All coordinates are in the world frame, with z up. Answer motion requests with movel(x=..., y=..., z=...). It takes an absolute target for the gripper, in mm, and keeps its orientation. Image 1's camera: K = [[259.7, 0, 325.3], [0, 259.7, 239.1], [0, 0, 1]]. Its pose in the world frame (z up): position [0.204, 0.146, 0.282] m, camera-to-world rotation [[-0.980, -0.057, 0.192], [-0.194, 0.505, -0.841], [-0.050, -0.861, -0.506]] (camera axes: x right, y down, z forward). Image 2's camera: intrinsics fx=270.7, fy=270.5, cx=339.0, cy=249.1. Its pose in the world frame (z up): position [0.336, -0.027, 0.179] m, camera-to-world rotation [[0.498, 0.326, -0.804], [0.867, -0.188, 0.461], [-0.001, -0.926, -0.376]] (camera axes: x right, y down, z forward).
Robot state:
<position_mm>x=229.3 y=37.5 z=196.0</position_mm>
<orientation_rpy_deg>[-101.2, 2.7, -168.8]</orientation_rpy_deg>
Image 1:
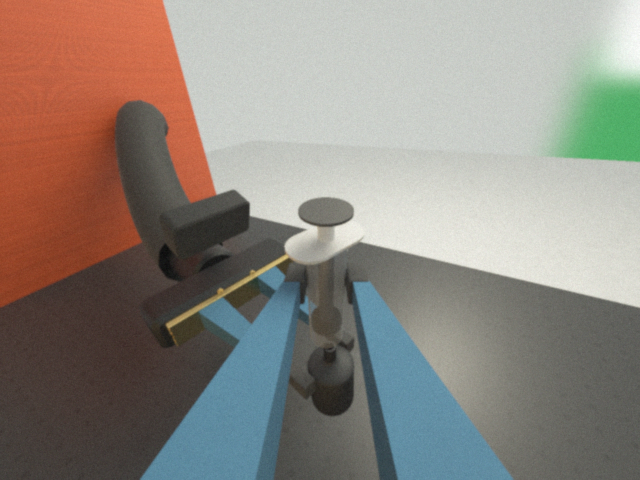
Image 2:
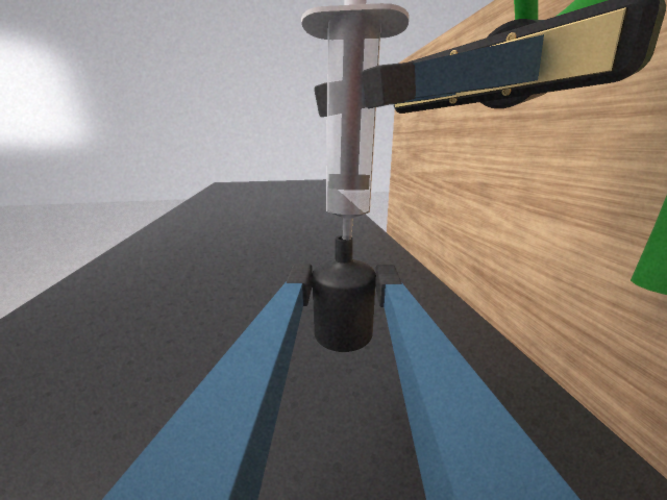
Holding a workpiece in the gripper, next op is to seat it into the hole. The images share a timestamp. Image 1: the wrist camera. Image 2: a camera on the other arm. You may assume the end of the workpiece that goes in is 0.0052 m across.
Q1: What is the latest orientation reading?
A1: [-101.2, 2.7, -168.8]

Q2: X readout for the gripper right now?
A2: 229.3
